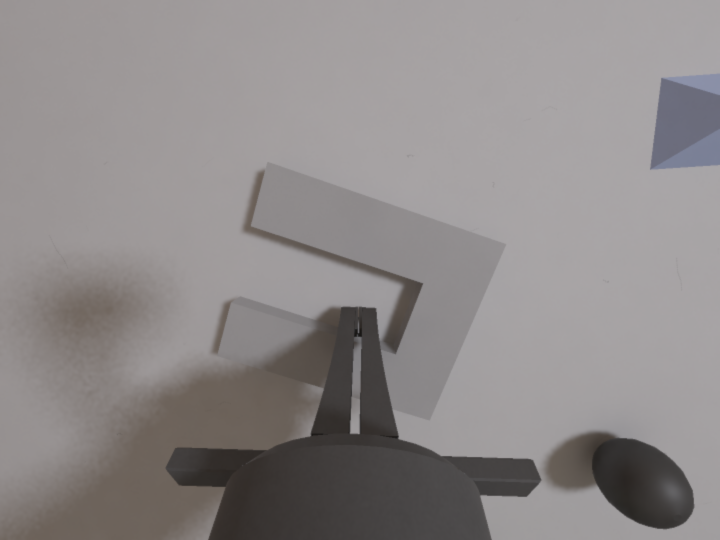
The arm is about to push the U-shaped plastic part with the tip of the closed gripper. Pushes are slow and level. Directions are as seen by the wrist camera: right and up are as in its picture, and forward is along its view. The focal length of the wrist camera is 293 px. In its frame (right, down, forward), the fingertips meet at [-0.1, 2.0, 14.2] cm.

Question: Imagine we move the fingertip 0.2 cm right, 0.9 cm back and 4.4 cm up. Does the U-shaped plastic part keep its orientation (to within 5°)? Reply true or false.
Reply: true

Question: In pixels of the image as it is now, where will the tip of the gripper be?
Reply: [363, 216]
